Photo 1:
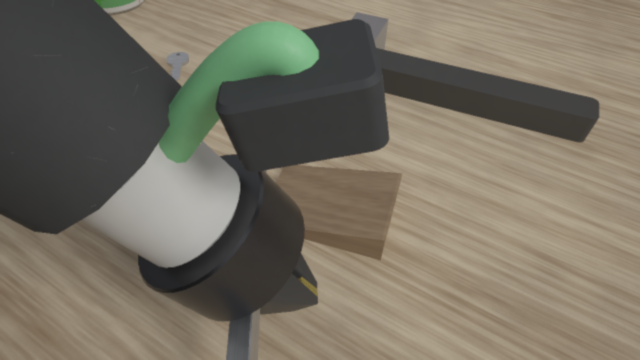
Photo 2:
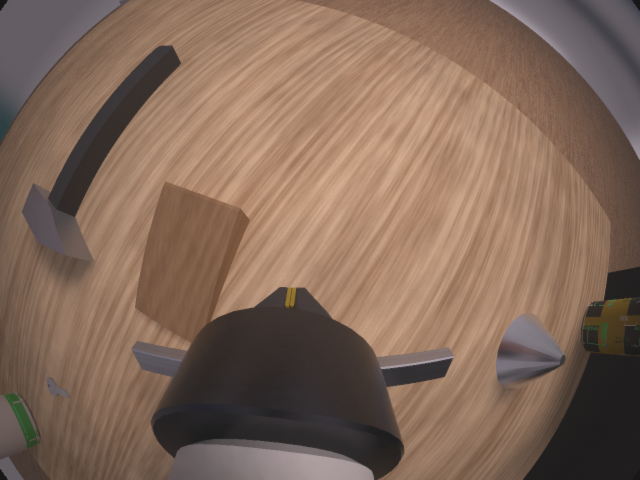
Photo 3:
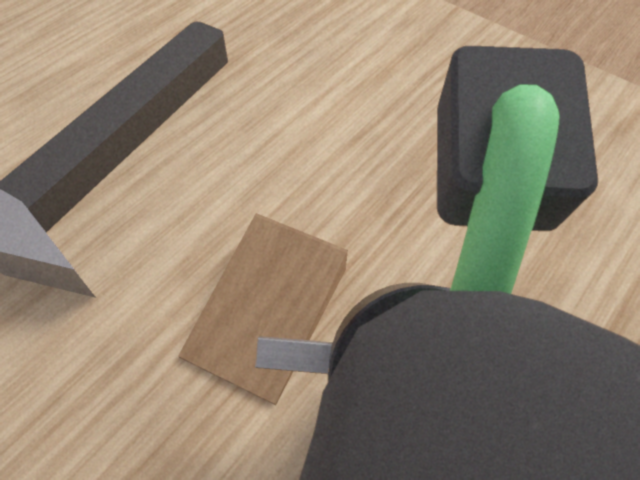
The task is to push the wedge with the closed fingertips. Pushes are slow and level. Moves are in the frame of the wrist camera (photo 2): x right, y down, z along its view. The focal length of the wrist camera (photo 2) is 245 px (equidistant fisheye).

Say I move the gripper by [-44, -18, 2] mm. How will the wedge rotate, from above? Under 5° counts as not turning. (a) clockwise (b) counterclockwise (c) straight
c

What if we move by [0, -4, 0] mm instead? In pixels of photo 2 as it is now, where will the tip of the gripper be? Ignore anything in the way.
[292, 292]
